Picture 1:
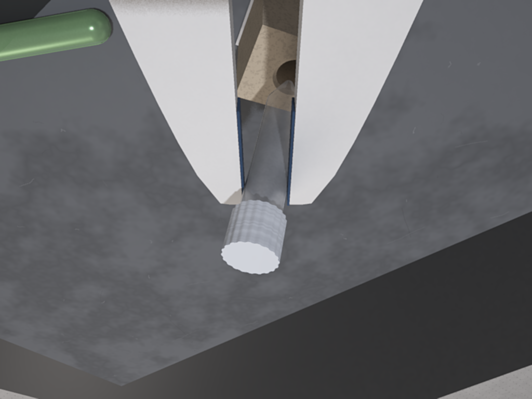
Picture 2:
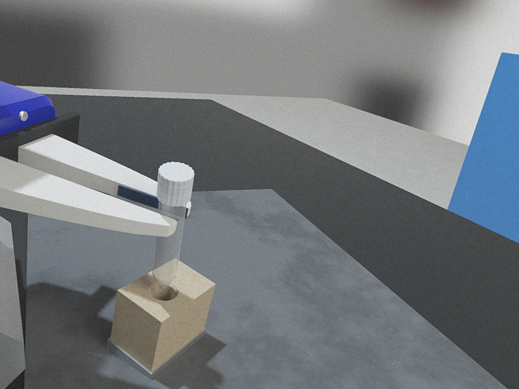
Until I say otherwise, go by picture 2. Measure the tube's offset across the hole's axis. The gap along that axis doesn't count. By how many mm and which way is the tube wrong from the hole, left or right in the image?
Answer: 0.8 mm left

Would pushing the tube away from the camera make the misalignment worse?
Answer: No

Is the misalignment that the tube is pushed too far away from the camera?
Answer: No

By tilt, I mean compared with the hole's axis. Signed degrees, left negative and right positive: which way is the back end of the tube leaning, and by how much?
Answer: -3°

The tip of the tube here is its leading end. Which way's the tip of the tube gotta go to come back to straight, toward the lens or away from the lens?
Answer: Toward

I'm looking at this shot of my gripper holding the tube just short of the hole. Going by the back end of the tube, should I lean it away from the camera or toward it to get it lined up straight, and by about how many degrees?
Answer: Away from the camera, 9°
